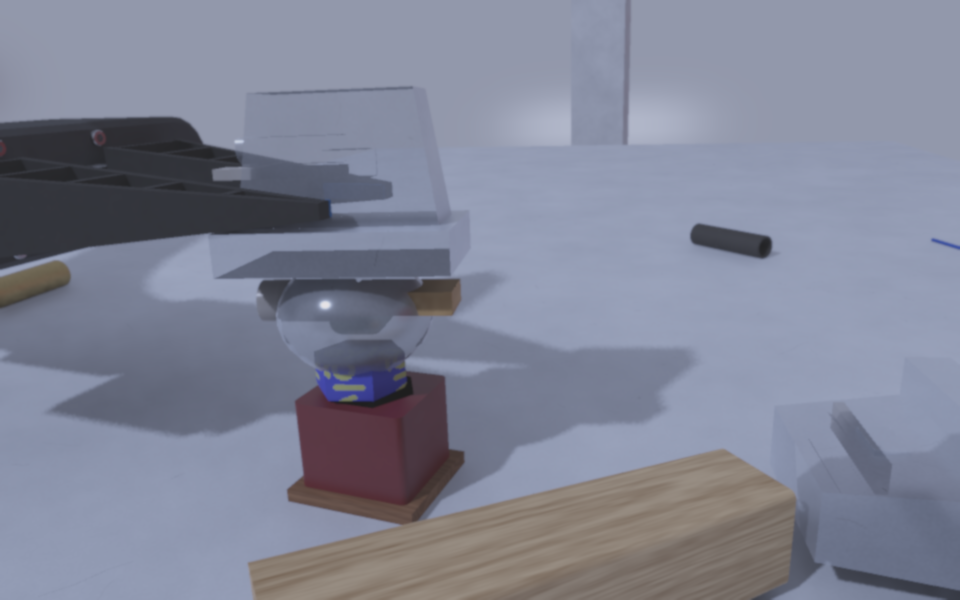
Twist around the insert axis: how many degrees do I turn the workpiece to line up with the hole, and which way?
15°, clockwise

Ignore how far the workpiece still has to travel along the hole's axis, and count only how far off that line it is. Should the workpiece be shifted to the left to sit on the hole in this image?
No

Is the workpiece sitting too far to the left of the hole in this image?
Yes

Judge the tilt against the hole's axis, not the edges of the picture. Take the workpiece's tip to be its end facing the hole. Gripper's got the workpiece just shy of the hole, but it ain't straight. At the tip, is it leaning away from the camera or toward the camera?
Toward

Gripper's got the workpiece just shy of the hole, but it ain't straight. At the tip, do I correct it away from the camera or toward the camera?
Away
